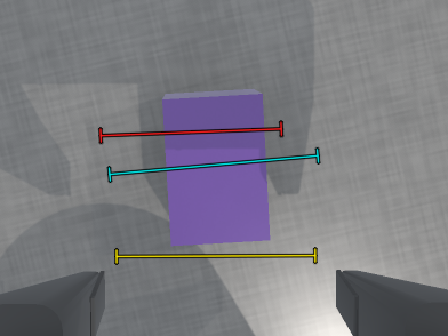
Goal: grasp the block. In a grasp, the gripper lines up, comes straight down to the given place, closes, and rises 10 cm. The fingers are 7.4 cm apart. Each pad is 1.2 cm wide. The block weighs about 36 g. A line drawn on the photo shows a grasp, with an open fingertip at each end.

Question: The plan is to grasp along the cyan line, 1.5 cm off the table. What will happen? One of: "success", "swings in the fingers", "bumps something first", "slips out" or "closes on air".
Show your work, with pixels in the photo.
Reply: Open fingertips: (109, 174) and (317, 155)
Way in: clear.
The fingers overlap it by 0.8 cm from their tips.
Width at the pads: 3.3 cm
Once gripped, the pads press on it head-on.
Weight: about 36 g
Center of mass: (214, 162), 0.0 cm horizontally from the middle of where it's gripped
The pads can hold that.
Answer: success
